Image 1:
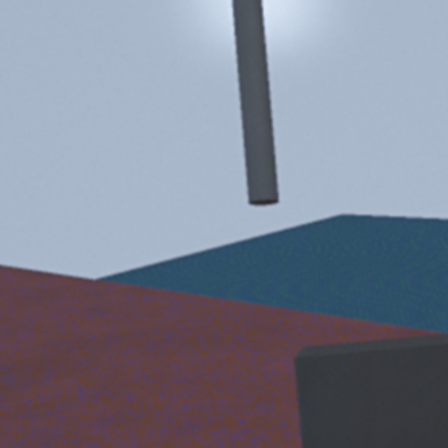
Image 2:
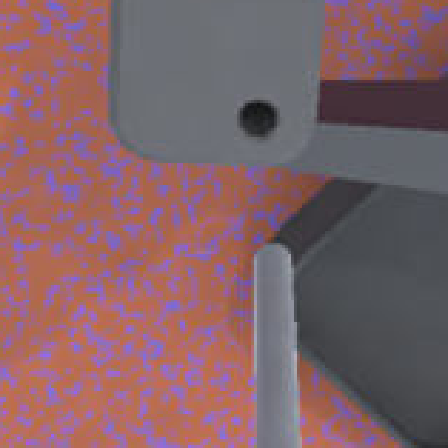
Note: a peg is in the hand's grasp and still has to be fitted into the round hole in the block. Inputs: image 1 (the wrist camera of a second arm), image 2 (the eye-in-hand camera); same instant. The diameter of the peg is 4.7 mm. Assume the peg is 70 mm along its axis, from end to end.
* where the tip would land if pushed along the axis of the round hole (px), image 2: (266, 188)
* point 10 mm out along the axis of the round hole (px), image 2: (260, 149)
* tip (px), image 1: (263, 202)
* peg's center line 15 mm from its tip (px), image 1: (255, 104)
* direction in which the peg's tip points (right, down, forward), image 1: [0.09, 1.00, -0.03]

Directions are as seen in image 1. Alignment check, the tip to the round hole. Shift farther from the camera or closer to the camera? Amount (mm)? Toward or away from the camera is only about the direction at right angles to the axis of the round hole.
2.1 mm farther

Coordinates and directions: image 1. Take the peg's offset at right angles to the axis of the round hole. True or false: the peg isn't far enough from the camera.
True
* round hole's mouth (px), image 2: (257, 120)
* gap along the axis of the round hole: 22.1 mm
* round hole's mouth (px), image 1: (341, 343)
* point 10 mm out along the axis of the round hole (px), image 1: (335, 278)
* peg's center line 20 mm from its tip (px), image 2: (274, 338)
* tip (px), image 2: (272, 260)
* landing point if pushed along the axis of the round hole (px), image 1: (277, 349)
